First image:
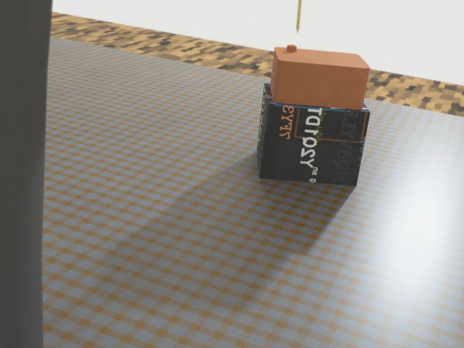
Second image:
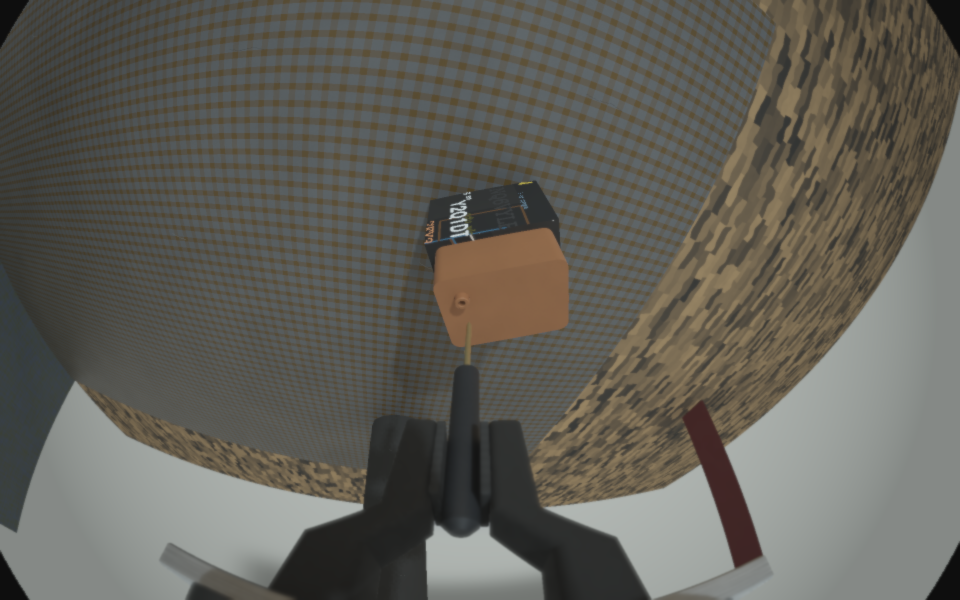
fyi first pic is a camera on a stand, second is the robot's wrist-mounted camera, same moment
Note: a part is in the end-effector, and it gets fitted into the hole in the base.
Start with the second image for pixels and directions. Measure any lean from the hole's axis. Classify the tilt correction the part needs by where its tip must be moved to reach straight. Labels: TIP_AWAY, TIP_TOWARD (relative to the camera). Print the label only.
TIP_TOWARD

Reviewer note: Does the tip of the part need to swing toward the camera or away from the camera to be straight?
The tip needs to swing 16° toward the camera.

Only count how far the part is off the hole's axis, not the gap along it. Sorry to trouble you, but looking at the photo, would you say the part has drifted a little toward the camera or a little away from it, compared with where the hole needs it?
away

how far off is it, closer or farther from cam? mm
farther, 2.3 mm

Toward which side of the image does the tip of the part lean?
Right
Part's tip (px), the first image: (297, 33)
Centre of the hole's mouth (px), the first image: (292, 45)
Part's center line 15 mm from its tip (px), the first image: (299, 11)
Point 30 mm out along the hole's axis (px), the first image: (297, 3)
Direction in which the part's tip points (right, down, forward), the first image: [-0.07, 0.99, 0.12]
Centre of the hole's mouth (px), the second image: (462, 303)
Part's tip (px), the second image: (469, 321)
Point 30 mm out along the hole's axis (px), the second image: (464, 353)
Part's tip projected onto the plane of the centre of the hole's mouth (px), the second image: (468, 307)
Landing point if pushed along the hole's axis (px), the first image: (295, 46)

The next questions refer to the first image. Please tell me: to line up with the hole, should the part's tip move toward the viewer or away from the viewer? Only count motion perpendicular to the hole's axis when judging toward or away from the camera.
Away
